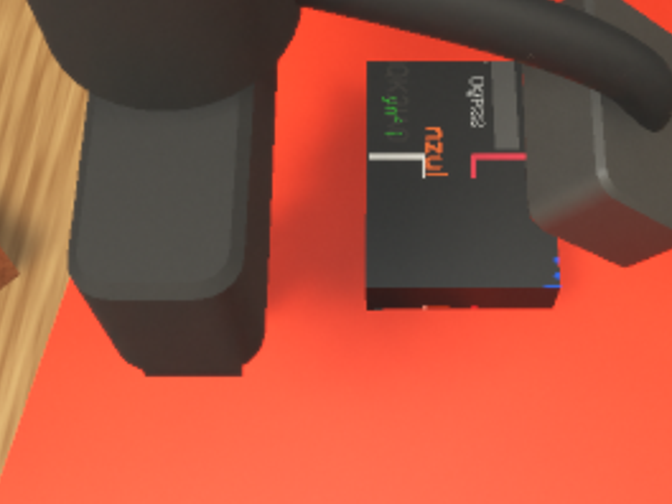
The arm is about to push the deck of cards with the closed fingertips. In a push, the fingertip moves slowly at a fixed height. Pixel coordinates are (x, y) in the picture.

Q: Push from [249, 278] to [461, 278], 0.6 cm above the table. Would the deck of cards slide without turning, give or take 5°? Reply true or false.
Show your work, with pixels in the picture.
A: In the picture, it goes mostly right.
The center of mass is at [457, 182].
The push's line passes below the center of mass.
Pushing right, below the center of mass, turns it counterclockwise.
Answer: false
